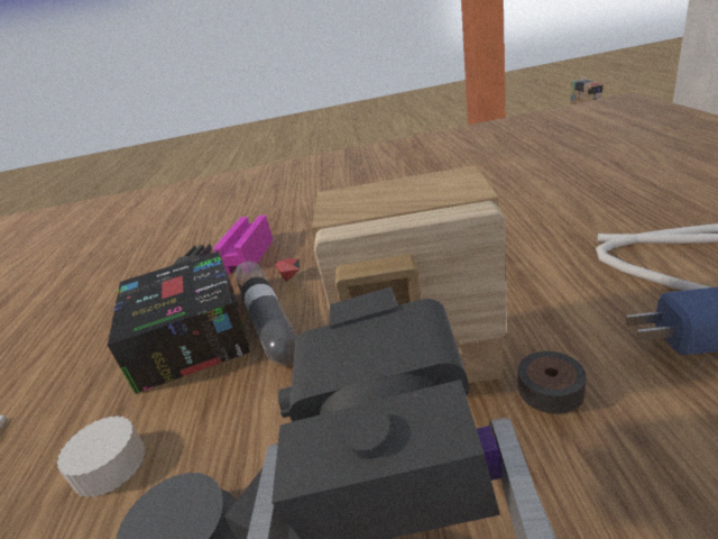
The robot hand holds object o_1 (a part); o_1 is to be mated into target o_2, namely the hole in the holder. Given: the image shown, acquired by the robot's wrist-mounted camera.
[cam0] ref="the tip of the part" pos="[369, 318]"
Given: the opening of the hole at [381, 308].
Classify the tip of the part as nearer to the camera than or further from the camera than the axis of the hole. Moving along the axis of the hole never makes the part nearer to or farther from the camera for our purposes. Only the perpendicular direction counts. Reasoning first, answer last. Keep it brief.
Tip at [369, 318], hole at [381, 308]
Gap along the axis ≈ 16.6 mm
Pushed straight in, it lands at [368, 294]
Its miss has a component of 14.8 px nearer to the camera
Scale that way ≈ 1.98 px/mm
Offset = 14.8 / 1.98 = 7.5 mm
Final answer: nearer
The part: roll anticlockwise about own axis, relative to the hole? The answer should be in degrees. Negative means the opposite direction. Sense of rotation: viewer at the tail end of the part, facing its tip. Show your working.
Across its tip, its midline runs from [341, 325] to [398, 310]
Matched to the hole, that would run from [340, 323] to [398, 313]
So it's rolled about 8° anticlockwise
Final answer: 8
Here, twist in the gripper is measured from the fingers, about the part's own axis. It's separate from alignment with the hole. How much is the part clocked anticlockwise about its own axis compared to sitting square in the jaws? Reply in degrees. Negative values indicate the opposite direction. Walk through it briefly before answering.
Across its tip, its midline runs from [341, 325] to [398, 310]
Square in the fingers, that would run from [340, 323] to [398, 313]
So it's rolled about 8° anticlockwise
Final answer: 8
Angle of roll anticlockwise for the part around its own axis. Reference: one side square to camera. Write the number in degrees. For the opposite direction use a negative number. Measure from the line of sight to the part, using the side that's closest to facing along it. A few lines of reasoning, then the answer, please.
Across its tip, its midline runs from [341, 325] to [398, 310]
Square to the camera, that would run from [339, 321] to [398, 314]
So it's rolled about 12° anticlockwise
Final answer: 12
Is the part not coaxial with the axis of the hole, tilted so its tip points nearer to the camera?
yes
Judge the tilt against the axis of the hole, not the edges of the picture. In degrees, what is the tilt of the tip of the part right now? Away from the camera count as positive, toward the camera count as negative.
-4°
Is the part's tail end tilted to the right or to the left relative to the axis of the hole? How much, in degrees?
right, 2°
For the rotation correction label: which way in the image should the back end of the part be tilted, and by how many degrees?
Left, 2°
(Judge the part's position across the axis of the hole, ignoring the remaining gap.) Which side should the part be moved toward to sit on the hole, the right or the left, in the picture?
right
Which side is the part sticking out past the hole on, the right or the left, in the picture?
left
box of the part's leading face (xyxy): [331, 287, 405, 346]
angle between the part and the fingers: 3°
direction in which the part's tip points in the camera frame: [-0.05, -0.56, 0.83]
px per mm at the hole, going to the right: 2.4
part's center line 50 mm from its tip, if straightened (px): [375, 418]
